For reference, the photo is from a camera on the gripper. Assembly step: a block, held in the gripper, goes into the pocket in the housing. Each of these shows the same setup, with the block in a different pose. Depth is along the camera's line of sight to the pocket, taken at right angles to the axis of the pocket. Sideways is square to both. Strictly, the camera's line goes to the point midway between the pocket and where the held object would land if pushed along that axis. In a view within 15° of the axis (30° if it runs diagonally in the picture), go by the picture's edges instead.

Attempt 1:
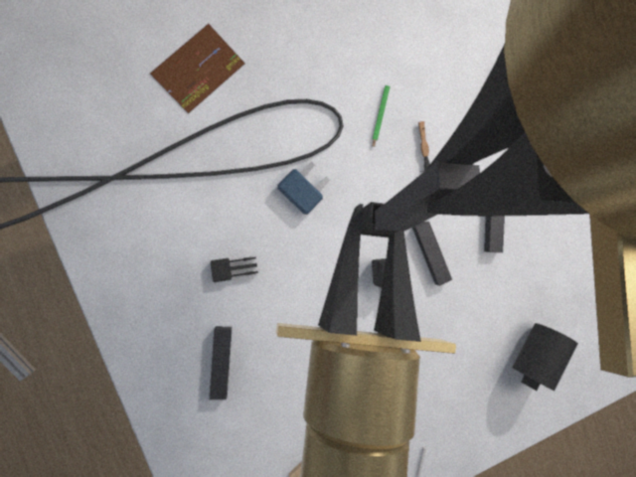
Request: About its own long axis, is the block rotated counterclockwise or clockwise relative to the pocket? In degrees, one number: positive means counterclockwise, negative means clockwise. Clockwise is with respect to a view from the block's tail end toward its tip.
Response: 4

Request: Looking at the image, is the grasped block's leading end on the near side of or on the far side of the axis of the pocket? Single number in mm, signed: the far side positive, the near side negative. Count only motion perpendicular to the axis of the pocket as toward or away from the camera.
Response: -2.4

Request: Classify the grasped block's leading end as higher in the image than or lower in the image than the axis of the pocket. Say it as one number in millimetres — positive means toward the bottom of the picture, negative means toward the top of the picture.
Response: 3.5

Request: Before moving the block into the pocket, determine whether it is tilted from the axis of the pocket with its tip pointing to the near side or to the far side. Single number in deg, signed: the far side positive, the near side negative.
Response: -2

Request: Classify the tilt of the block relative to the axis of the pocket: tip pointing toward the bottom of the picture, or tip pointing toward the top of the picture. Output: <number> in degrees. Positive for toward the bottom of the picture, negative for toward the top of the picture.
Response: 3

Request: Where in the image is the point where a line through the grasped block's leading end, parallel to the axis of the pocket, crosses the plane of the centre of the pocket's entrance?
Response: (386, 222)

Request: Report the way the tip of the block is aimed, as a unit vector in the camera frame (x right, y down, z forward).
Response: [-0.17, 0.18, 0.97]

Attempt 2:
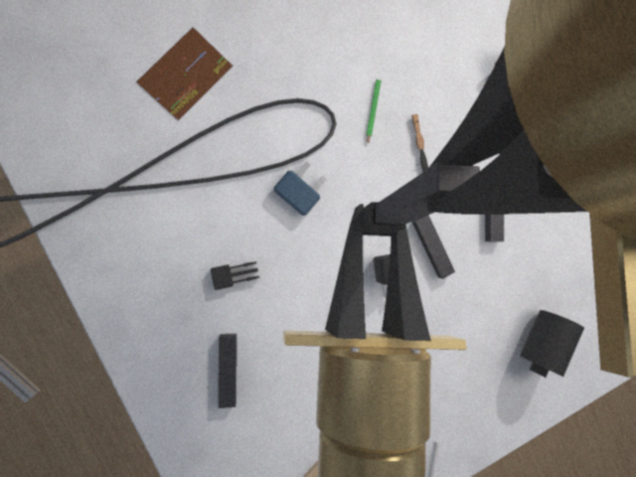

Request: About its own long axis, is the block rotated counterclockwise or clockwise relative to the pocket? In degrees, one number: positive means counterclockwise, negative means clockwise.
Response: 0

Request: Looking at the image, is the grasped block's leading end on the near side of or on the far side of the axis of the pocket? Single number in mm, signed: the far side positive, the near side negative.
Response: 0.0

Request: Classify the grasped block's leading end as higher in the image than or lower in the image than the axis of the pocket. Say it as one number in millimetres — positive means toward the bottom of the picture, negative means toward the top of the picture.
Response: 0.0

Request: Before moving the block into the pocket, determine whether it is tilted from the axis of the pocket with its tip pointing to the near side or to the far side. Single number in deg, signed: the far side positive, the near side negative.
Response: 0

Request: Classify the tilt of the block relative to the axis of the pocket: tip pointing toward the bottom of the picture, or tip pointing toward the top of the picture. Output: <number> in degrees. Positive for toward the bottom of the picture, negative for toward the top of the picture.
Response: 0

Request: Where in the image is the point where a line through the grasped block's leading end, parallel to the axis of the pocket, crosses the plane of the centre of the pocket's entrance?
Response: (389, 214)

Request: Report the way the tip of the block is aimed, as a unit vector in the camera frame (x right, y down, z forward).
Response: [-0.16, 0.12, 0.98]

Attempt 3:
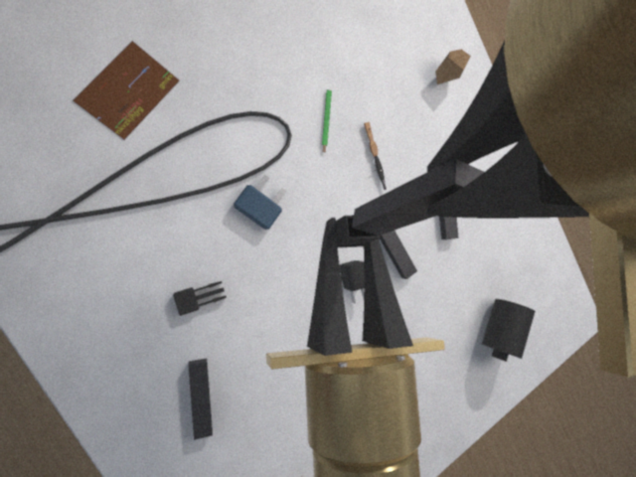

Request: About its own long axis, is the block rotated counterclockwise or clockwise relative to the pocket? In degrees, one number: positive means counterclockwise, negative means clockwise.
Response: -15

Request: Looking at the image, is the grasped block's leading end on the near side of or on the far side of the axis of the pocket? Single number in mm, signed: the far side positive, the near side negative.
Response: -1.6

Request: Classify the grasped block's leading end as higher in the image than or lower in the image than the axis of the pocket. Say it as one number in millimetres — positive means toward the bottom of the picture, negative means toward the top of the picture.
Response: -1.3

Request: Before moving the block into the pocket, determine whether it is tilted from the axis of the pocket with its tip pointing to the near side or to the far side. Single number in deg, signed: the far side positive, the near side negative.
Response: -10

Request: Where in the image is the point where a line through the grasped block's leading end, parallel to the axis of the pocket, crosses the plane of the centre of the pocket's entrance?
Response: (359, 225)

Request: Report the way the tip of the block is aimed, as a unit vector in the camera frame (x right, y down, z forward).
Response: [-0.43, 0.19, 0.88]

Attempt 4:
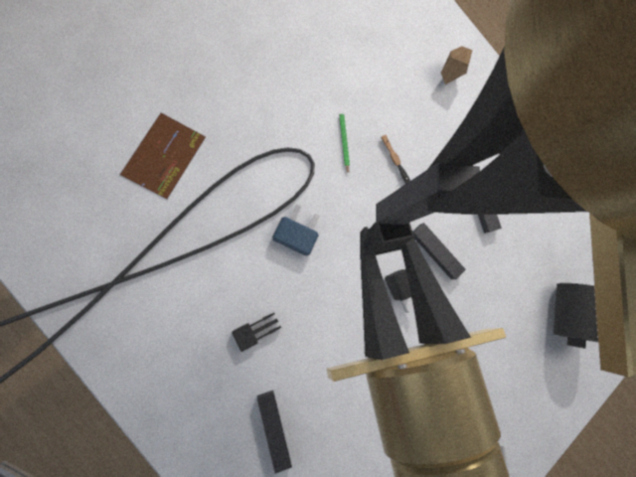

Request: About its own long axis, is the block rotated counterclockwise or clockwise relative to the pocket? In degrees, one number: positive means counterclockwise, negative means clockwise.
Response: -14

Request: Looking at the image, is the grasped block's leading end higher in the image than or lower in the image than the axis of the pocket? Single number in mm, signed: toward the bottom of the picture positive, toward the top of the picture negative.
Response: -5.2

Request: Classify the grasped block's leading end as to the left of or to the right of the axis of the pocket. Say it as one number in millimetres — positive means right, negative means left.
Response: -6.3

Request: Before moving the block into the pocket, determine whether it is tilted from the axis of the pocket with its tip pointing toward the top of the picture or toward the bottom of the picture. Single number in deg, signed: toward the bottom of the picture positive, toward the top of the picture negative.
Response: -8

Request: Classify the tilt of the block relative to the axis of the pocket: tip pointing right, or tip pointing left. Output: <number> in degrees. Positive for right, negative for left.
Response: -2

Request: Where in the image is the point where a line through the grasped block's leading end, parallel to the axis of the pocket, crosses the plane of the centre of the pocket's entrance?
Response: (384, 220)

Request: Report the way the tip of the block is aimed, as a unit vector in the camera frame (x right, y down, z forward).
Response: [-0.16, 0.12, 0.98]

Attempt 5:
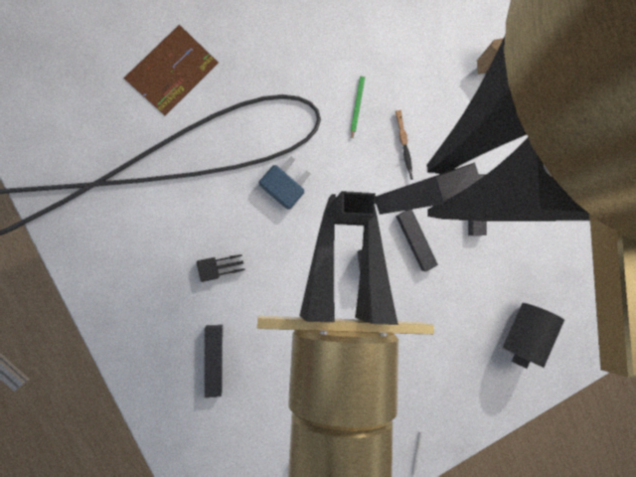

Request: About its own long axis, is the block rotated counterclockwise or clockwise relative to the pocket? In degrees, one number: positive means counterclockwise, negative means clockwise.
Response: 22

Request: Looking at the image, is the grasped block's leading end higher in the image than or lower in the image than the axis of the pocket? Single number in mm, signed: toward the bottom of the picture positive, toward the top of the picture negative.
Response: 0.4

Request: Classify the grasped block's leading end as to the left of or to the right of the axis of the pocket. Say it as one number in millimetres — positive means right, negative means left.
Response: 15.1

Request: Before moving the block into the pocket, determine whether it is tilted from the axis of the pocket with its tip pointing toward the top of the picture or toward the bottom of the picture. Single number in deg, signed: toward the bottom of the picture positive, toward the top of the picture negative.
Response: -7

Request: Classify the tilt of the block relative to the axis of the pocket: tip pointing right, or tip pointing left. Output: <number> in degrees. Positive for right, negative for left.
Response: 0

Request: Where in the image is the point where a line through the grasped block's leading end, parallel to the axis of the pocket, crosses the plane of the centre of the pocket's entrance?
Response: (383, 205)

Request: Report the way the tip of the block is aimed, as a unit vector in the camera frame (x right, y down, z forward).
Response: [-0.16, -0.01, 0.99]

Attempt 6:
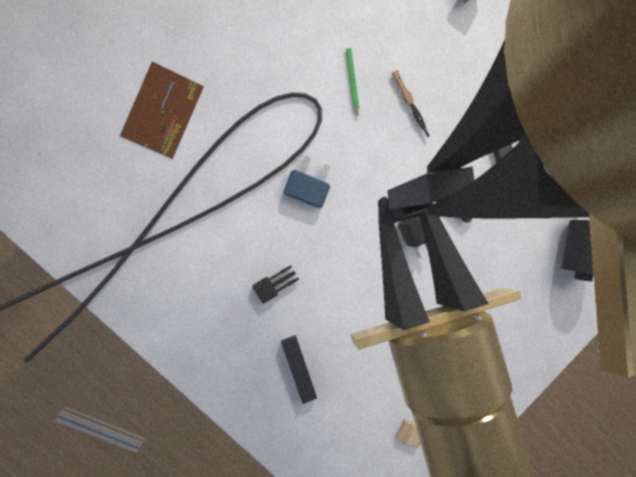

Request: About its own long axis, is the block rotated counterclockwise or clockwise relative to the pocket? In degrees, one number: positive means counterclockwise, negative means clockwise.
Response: -8

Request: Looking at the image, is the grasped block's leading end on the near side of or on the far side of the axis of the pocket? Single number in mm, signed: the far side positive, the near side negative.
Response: -7.3

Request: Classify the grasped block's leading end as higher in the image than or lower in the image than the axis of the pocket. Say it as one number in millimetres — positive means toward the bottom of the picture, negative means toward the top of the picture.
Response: -4.9

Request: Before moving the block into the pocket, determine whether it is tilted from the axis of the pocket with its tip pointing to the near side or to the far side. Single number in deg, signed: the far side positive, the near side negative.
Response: 7

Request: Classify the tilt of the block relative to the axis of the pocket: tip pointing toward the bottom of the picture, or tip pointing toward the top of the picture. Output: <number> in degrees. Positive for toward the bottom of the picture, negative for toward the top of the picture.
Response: -3

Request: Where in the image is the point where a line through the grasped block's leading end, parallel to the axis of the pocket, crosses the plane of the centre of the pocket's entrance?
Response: (400, 198)

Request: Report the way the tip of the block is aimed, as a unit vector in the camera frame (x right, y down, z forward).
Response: [-0.02, -0.04, 1.00]
